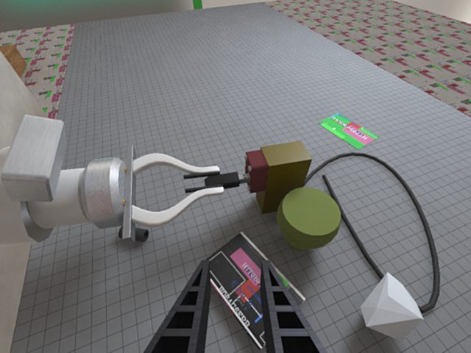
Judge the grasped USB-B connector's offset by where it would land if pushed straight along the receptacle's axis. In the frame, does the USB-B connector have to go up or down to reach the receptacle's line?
It has to go up in the frame.
